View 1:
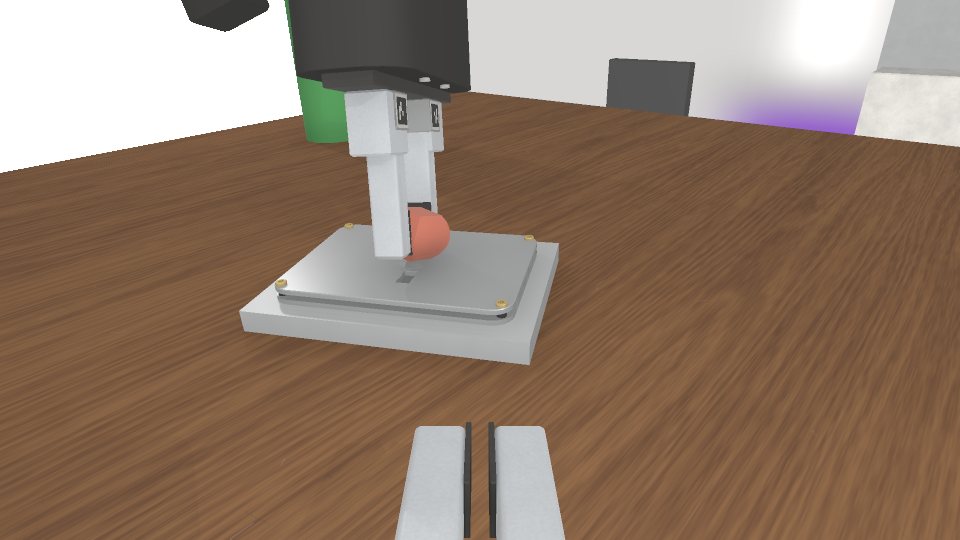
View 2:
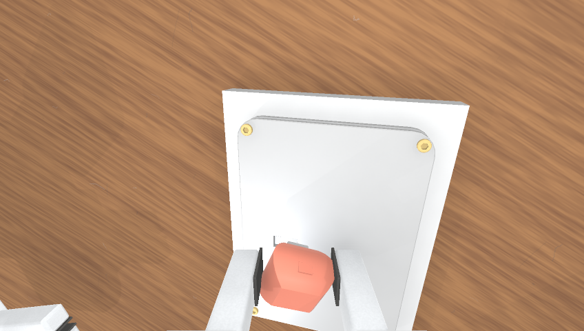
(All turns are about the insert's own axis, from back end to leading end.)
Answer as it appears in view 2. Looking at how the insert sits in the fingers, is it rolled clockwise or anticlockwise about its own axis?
clockwise
